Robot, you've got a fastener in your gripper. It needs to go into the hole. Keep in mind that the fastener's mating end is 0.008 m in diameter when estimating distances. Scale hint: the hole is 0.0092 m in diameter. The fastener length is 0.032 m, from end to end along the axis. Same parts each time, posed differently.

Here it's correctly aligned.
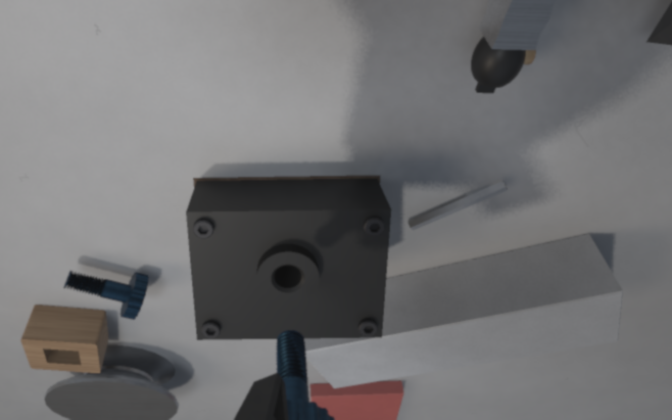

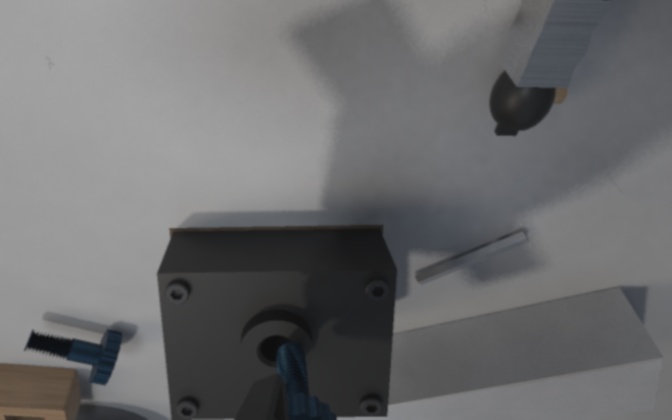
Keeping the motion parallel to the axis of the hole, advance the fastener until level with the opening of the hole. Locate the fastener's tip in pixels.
(290, 352)
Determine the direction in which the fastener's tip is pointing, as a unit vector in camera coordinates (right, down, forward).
[-0.01, -0.17, 0.99]
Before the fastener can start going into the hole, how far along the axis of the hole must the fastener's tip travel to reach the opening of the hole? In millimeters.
0.6 mm

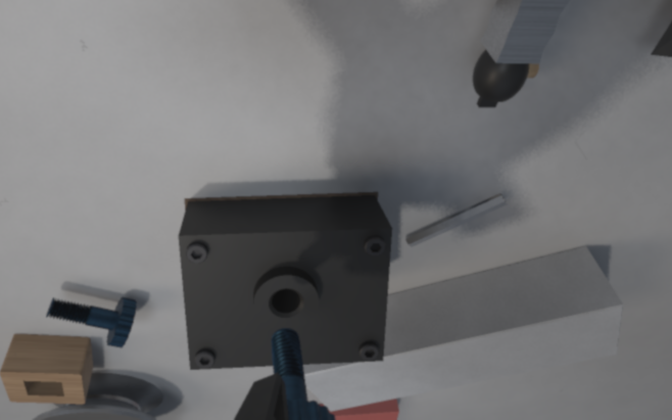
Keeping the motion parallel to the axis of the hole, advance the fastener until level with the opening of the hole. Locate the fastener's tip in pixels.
(281, 295)
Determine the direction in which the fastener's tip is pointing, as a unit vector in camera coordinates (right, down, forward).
[-0.06, -0.35, 0.94]
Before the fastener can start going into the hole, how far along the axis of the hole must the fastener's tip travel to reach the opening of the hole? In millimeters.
18.3 mm

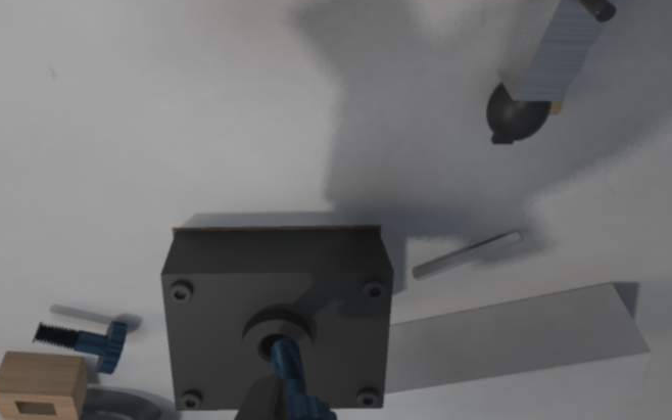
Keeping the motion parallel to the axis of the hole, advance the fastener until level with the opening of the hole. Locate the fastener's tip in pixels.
(285, 337)
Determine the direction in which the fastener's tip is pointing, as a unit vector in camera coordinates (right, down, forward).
[-0.07, -0.21, 0.97]
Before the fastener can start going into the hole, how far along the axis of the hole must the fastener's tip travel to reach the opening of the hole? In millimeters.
4.6 mm

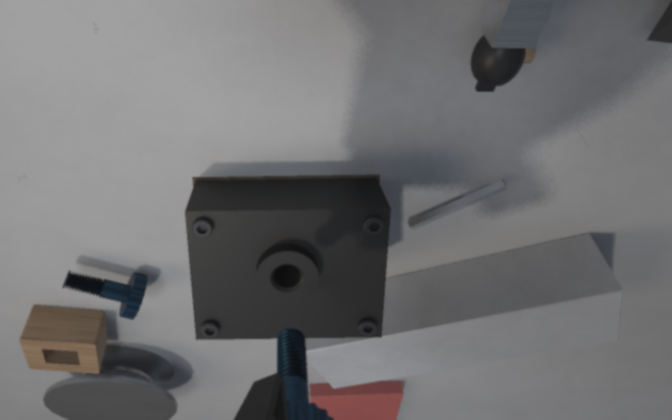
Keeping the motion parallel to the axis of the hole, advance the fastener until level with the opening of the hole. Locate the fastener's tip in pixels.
(288, 277)
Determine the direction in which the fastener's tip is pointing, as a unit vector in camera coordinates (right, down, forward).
[0.01, -0.35, 0.93]
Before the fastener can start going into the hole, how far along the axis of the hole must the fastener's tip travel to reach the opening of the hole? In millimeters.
26.2 mm

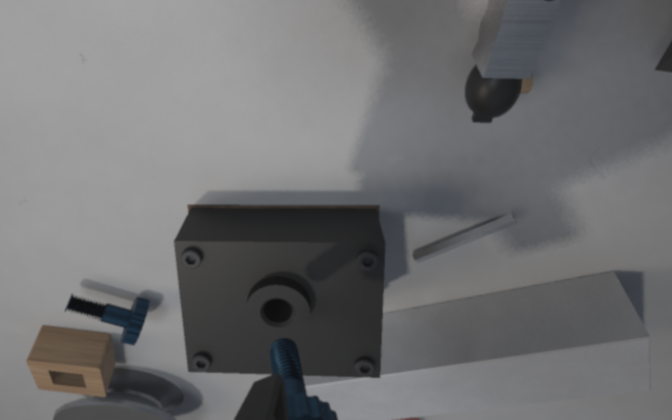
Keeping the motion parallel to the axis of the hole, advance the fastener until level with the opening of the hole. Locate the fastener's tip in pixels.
(286, 305)
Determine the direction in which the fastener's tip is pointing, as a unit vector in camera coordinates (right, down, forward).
[-0.10, -0.21, 0.97]
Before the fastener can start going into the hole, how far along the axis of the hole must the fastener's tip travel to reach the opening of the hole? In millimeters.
18.4 mm

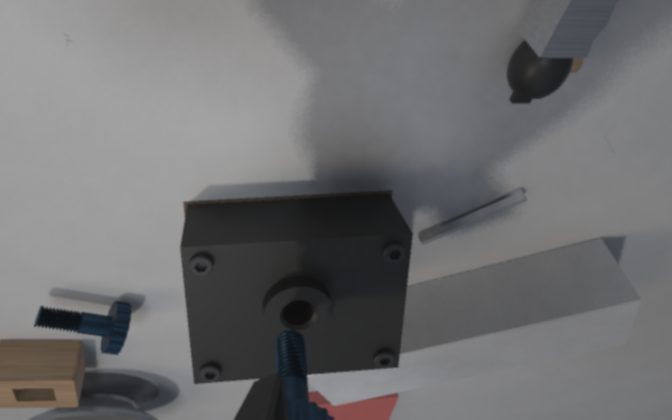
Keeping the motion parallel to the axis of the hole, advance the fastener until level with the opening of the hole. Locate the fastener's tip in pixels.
(287, 319)
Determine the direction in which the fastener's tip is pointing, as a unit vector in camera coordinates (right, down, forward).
[0.00, -0.33, 0.94]
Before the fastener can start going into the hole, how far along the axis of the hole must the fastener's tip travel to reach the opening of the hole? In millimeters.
7.7 mm

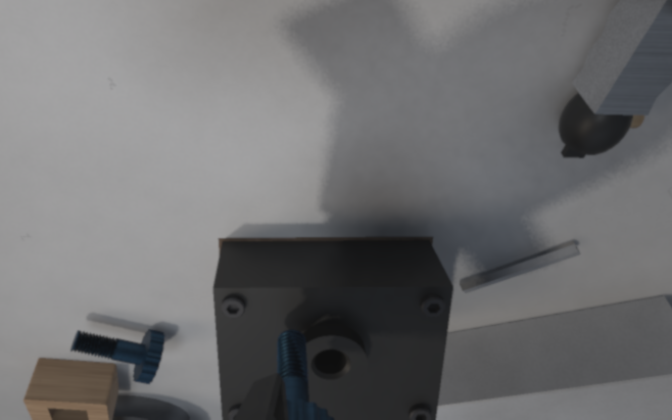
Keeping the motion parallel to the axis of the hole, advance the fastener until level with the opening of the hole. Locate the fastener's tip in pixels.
(291, 339)
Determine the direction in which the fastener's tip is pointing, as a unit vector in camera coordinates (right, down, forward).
[0.01, -0.33, 0.94]
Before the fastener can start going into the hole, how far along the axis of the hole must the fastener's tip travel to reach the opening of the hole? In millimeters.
0.2 mm
